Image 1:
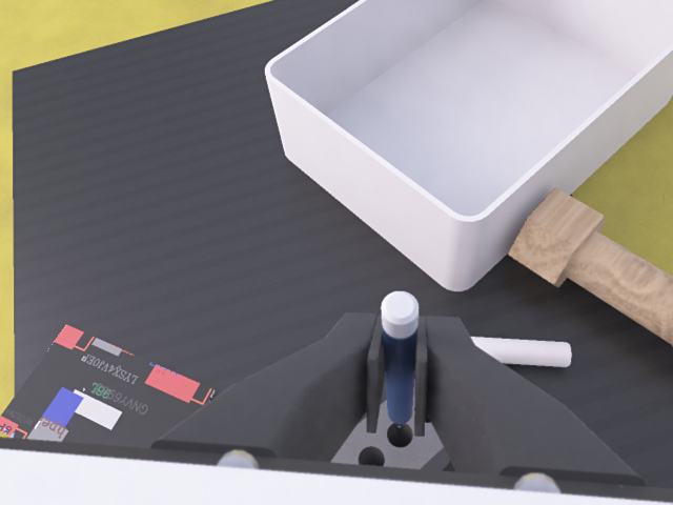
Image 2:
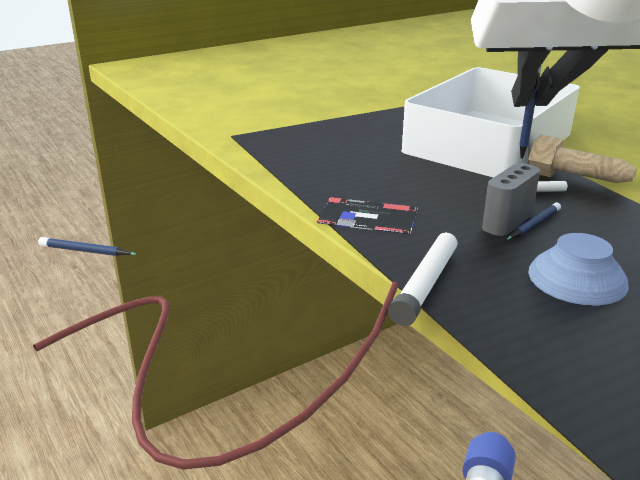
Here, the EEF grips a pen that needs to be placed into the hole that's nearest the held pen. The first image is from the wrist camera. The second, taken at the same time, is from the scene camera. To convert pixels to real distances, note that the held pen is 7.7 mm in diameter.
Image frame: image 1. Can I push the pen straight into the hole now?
Yes. It's lined up and straight, so guide it straight in.
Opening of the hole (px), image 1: (399,434)
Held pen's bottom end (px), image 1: (399,426)
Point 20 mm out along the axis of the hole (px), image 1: (399,417)
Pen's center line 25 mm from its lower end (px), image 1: (399,403)
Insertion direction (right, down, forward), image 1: [0.09, 0.52, 0.85]
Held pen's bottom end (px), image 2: (520,162)
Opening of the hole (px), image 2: (519,172)
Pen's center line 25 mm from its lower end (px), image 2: (525,135)
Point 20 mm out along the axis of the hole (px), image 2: (522,151)
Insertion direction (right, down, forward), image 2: [0.00, 0.86, 0.50]
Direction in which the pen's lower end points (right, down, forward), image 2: [0.00, 0.87, 0.50]
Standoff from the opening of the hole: 10 mm
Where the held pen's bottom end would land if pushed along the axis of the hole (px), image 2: (519,172)
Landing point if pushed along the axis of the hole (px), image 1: (400,434)
